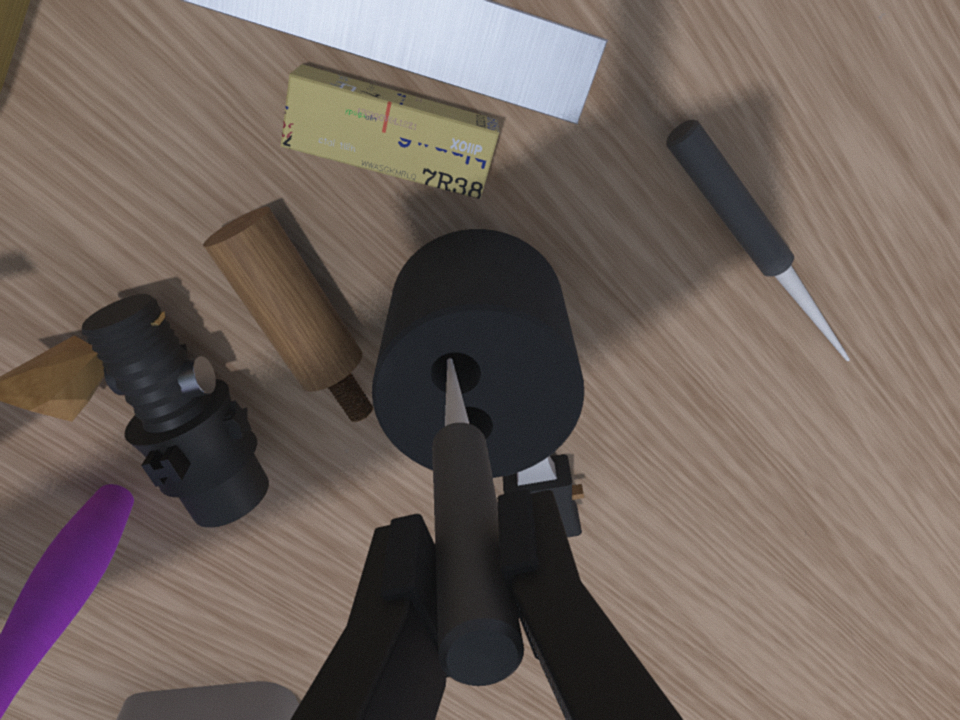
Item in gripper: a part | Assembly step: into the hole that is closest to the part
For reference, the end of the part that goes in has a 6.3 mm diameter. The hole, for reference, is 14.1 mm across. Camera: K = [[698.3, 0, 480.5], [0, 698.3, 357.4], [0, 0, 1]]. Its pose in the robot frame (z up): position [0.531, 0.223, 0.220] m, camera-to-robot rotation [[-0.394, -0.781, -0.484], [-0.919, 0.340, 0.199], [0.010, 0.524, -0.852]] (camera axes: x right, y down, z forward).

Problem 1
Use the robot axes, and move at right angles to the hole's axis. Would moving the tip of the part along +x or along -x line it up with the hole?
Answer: -x
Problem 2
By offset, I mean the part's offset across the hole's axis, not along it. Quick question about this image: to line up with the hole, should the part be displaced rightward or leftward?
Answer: It should be displaced rightward.
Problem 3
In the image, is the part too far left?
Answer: Yes
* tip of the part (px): [449, 360]
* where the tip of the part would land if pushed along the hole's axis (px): [450, 360]
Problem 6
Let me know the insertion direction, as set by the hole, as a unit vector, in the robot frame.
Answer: [0.00, 0.00, -1.00]
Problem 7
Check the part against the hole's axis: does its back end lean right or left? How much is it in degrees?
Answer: right, 3°
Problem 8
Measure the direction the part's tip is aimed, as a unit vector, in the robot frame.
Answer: [-0.15, 0.14, -0.98]
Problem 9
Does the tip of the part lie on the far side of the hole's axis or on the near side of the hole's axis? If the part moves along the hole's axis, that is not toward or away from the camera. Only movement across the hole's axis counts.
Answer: near side
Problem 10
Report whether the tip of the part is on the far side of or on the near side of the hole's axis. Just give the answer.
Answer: near side
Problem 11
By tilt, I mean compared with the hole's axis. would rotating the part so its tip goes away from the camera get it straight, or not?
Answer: no
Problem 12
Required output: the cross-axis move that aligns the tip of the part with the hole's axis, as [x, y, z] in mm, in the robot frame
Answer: [-4.8, 0.4, 0.0]
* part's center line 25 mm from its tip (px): [453, 396]
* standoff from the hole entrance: 0 mm
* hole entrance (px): [455, 373]
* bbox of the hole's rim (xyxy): [430, 352, 480, 394]
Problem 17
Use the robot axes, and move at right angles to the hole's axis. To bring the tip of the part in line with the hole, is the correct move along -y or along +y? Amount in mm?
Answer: 0 mm
